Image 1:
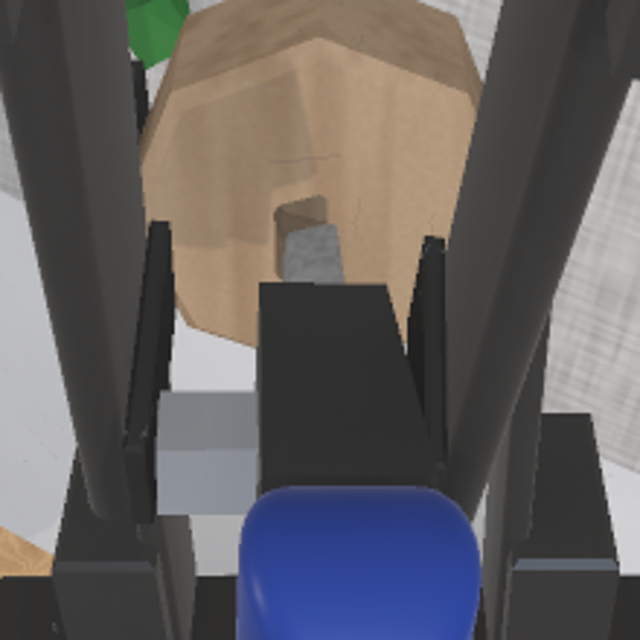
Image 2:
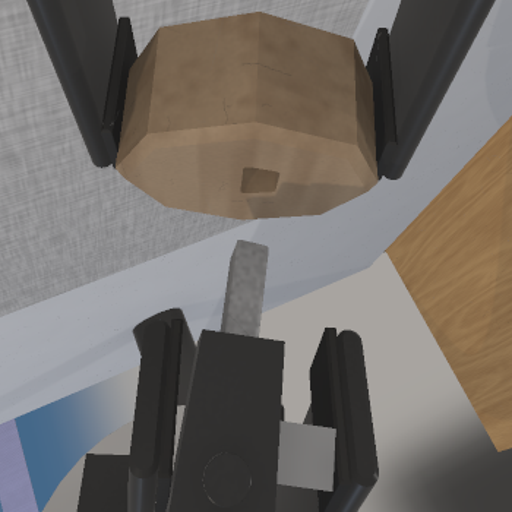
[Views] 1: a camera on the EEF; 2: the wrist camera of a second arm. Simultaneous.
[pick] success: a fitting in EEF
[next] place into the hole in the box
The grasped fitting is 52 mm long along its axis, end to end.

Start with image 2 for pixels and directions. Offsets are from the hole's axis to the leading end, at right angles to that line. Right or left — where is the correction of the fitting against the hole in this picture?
Right

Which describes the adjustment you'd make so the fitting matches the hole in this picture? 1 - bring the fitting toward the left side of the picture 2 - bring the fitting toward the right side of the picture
2

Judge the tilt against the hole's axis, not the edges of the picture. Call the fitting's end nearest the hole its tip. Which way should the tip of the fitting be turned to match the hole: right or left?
Left

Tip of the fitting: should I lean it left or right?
Left.

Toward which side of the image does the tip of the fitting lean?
Right

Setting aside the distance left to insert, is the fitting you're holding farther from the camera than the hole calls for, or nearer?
Farther
